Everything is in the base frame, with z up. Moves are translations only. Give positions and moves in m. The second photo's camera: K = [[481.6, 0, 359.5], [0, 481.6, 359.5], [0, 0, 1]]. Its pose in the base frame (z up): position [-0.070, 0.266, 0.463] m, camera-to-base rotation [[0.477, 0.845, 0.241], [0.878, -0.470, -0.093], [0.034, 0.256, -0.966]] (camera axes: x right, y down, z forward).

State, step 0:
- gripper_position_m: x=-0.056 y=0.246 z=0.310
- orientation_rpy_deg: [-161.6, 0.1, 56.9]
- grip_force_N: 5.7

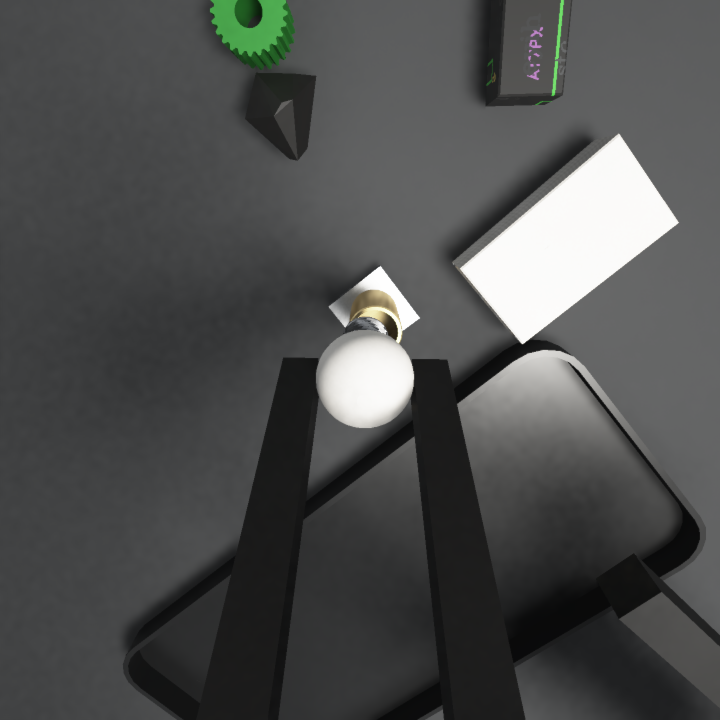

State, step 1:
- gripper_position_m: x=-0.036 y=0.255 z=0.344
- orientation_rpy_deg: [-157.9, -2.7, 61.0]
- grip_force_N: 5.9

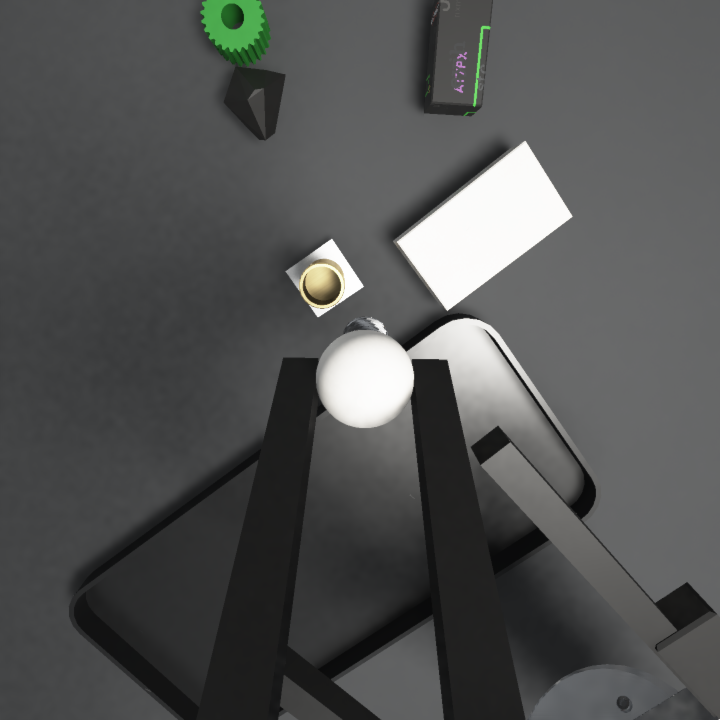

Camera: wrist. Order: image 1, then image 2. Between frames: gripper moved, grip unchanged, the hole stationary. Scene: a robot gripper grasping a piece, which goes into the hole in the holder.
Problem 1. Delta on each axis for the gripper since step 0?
x=0.020 y=0.009 z=0.034
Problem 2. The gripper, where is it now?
x=-0.036 y=0.255 z=0.344
